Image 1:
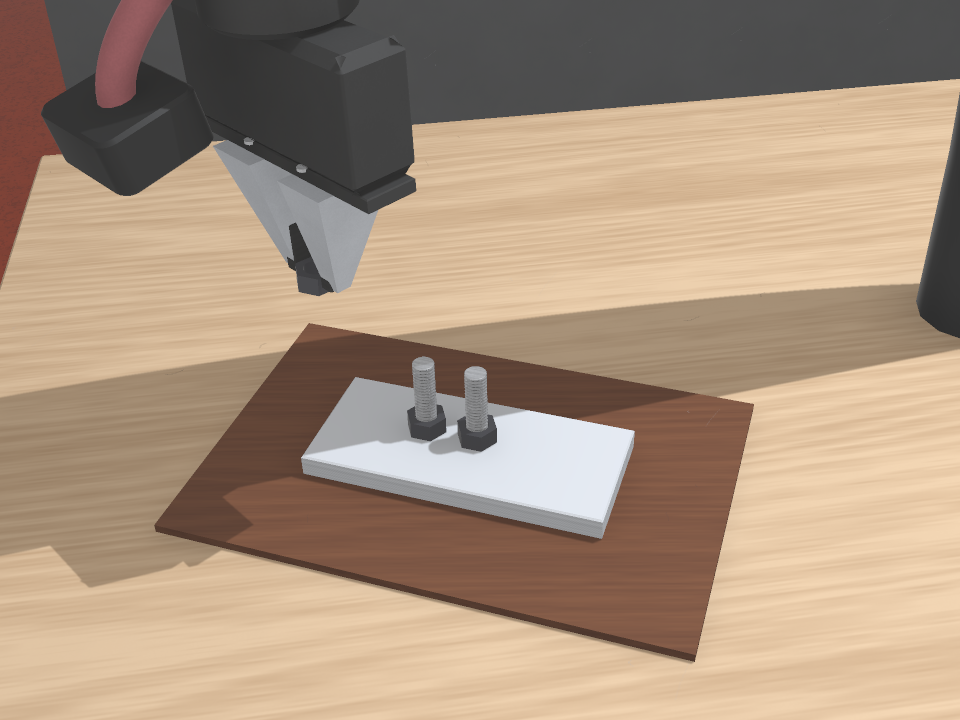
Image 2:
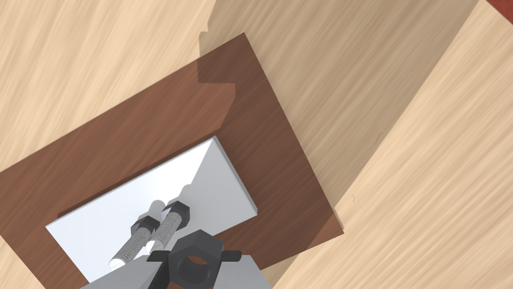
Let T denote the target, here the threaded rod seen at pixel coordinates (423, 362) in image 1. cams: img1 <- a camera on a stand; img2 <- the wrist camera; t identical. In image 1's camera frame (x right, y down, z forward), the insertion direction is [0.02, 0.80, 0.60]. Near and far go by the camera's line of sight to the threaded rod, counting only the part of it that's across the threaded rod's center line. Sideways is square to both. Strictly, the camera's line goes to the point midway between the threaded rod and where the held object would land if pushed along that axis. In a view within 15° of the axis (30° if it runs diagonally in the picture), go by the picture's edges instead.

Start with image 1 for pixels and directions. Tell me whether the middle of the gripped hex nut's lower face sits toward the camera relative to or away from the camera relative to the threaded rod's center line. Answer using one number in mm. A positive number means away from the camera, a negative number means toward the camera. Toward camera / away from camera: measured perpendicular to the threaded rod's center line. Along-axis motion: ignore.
12.6
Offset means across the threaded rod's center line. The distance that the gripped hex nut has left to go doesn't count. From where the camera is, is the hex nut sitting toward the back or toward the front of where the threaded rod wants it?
back
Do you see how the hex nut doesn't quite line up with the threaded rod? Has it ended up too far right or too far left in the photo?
It's ended up too far left.
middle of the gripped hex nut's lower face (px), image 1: (316, 284)
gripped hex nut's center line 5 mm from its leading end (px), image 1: (316, 274)
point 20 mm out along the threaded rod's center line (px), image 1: (420, 325)
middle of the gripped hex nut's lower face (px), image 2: (201, 251)
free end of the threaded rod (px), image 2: (154, 248)
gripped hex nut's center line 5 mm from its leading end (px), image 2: (197, 262)
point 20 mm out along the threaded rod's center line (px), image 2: (134, 277)
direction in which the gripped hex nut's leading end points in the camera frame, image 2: [0.05, -0.24, 0.97]
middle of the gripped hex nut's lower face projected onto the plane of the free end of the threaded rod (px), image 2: (218, 203)
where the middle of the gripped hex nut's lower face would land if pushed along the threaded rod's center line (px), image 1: (325, 354)
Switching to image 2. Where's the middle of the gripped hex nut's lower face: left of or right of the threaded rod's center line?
right
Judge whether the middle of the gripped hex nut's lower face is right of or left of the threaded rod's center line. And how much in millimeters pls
17.9 mm right
